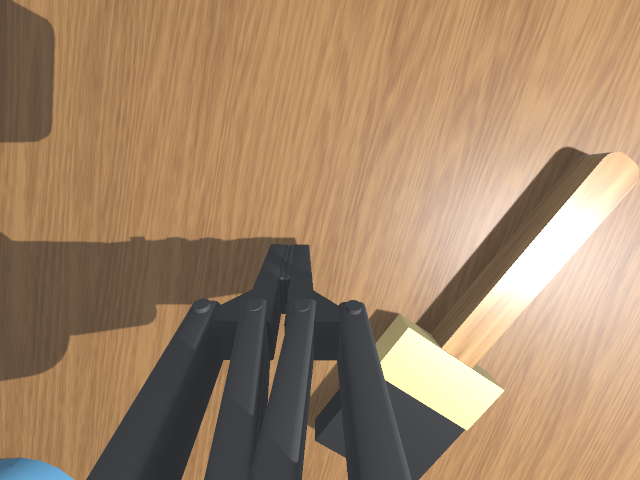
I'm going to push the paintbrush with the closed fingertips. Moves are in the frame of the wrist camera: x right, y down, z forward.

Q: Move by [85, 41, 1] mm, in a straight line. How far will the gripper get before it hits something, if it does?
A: About 46 mm

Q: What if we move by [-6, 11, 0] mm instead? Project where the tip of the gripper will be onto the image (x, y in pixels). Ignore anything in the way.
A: [275, 286]
